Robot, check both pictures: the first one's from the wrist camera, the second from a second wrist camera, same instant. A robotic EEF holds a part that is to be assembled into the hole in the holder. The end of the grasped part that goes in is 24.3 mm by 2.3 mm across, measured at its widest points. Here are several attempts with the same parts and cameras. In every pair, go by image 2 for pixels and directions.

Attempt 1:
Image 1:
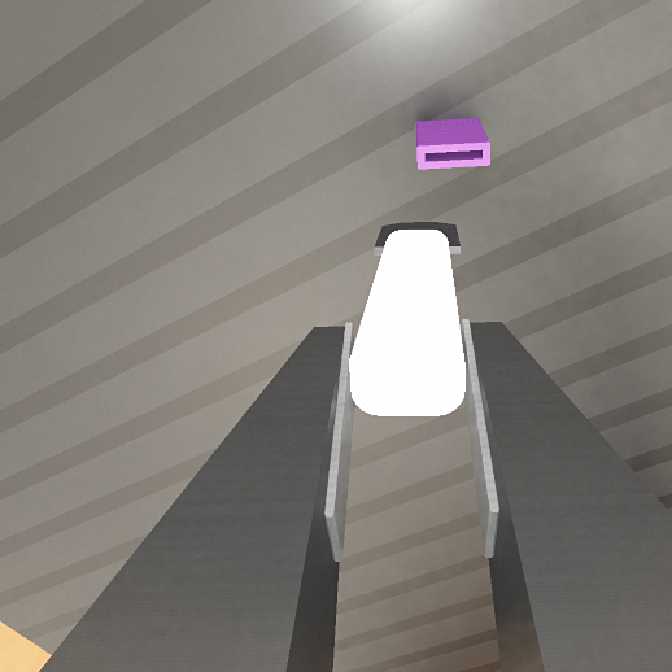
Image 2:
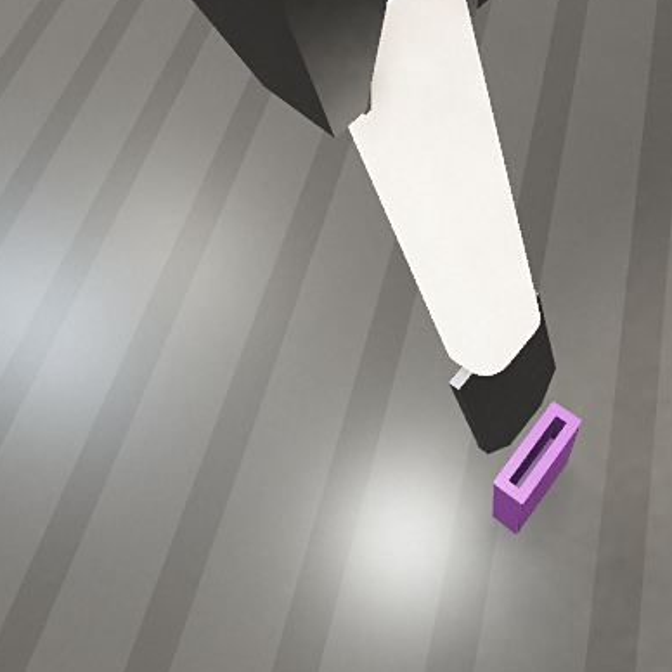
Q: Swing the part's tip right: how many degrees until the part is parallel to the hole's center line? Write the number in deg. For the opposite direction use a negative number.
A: -12
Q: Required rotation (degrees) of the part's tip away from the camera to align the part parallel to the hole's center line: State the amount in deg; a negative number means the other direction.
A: 4
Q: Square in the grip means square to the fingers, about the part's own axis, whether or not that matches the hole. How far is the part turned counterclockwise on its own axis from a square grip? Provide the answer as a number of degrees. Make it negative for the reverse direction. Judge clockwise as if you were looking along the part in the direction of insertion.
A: 0
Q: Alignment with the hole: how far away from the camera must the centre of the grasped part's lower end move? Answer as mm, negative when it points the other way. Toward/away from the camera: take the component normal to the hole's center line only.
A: 16
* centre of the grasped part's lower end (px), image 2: x=523, y=423
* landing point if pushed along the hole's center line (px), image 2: x=513, y=498
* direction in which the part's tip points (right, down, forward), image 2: [0.28, 0.58, 0.76]

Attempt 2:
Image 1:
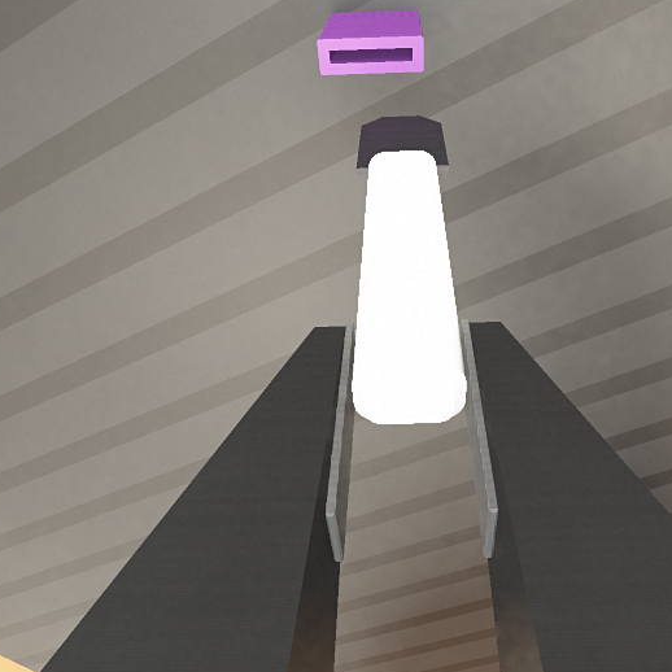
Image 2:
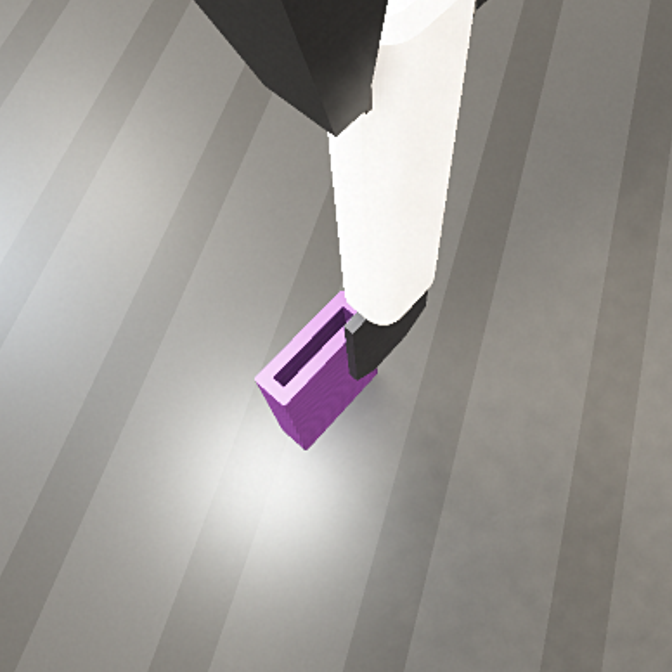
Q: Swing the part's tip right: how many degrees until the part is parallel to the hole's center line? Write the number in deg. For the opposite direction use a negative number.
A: 2
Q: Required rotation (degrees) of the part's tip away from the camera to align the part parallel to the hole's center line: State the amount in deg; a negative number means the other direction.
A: -2
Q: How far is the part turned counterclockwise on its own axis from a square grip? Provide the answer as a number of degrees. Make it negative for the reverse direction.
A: 0
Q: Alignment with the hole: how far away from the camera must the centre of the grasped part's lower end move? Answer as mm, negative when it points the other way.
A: 8
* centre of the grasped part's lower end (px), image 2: x=388, y=351
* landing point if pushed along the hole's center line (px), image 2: x=388, y=363
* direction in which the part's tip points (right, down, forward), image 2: [-0.01, 0.44, 0.90]

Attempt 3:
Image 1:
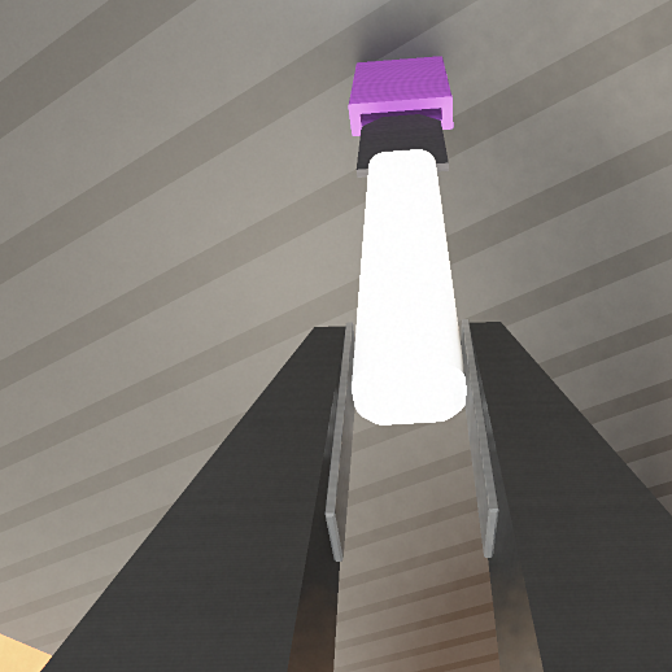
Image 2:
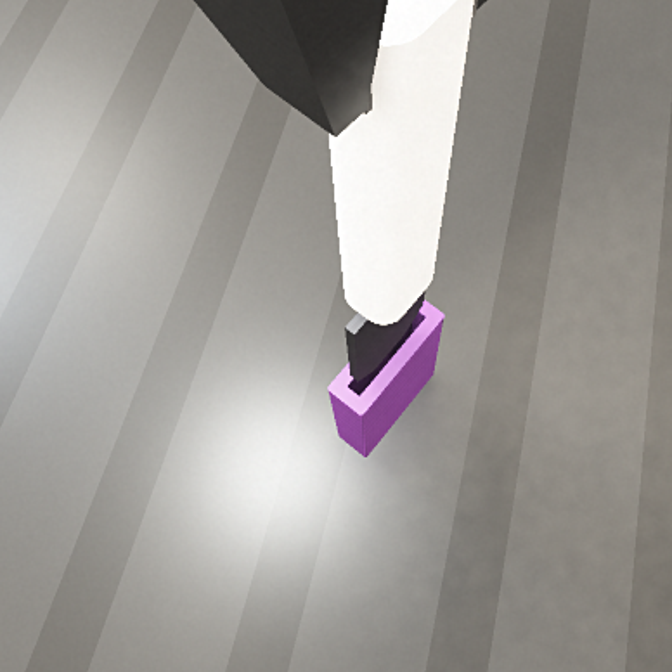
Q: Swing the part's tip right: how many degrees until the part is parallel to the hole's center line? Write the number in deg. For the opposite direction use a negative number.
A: 0
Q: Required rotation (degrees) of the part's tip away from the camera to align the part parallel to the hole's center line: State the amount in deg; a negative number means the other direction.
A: 0
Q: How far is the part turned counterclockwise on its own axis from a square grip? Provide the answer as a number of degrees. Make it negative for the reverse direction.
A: 2
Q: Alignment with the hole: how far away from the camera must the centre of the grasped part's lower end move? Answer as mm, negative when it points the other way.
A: 0
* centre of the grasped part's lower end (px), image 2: x=387, y=351
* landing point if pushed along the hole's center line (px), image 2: x=387, y=351
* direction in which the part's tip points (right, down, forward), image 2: [-0.01, 0.44, 0.90]
